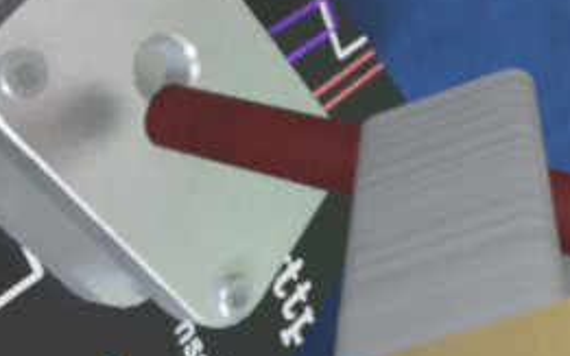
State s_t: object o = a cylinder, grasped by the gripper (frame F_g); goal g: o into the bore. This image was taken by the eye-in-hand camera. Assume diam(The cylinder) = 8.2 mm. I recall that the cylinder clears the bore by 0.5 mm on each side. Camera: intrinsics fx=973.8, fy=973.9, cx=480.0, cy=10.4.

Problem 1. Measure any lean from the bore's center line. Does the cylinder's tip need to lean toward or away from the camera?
It needs to lean away from the camera.
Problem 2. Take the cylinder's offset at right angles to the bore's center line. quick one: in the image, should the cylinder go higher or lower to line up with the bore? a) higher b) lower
a
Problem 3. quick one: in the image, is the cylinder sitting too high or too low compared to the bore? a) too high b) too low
b
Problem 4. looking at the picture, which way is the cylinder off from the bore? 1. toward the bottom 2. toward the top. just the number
1
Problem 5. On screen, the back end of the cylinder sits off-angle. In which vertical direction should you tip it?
Up
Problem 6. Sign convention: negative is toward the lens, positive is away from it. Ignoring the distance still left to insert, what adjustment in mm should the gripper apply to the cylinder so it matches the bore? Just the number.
6
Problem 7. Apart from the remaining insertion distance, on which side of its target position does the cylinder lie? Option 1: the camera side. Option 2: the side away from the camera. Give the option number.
1
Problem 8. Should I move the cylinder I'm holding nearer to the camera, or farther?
I should move it farther.
